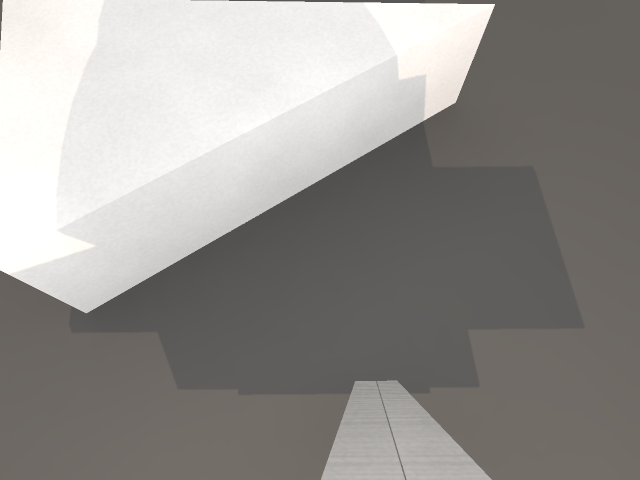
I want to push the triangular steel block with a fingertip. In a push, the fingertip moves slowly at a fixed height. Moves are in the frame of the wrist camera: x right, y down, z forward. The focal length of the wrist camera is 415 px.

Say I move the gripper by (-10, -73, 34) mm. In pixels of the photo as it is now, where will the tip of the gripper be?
(321, 84)

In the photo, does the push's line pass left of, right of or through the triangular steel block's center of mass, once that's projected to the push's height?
Right of it

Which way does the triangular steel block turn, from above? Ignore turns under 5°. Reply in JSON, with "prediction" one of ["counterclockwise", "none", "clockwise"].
{"prediction": "counterclockwise"}
